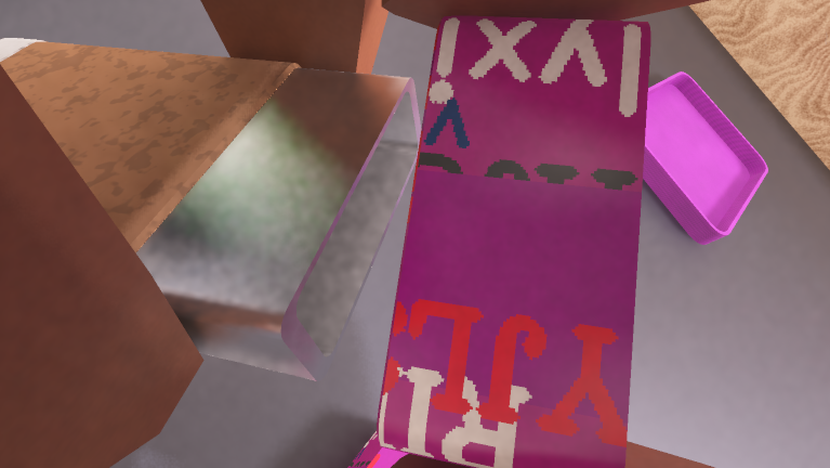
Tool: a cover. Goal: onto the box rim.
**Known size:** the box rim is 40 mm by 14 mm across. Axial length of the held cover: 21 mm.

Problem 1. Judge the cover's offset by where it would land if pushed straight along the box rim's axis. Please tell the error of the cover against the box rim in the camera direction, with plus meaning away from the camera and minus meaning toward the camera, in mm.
-3 mm

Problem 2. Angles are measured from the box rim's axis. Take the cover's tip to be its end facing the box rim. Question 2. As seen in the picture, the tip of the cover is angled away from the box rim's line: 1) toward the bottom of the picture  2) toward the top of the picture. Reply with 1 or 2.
1

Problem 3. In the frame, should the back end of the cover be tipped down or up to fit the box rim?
down

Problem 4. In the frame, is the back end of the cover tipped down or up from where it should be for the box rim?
up
